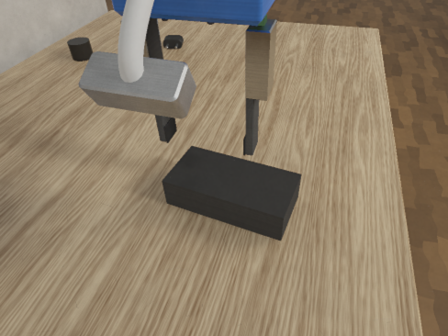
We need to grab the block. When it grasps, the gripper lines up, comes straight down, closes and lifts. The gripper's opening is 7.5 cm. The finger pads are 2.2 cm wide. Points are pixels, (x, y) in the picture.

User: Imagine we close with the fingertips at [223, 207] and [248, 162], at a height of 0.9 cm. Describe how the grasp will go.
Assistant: A finger hits the block on the way in.
